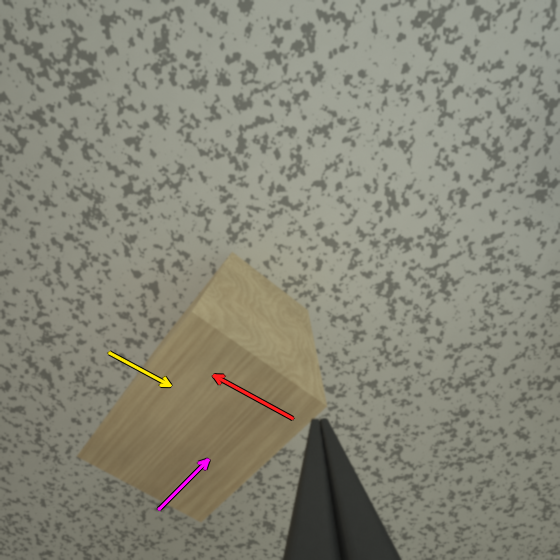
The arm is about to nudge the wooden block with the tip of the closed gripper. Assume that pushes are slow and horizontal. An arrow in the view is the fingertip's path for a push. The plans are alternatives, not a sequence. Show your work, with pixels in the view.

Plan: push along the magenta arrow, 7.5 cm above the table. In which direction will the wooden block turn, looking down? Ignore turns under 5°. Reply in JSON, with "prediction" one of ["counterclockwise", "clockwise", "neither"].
Center of mass: (219, 366)
Path: (159, 509) to (207, 460)
Looking along the push, its line passes 1.9 cm right of the center of mass.
Pushing on the right turns it counterclockwise.
Answer: {"prediction": "counterclockwise"}

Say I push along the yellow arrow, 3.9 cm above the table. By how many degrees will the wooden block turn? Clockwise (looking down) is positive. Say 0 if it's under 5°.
Center of mass: (219, 366)
Path: (109, 352) to (169, 385)
Looking along the push, its line passes 3.2 cm right of the center of mass.
Pushing on the right turns it counterclockwise.
Answer: -27
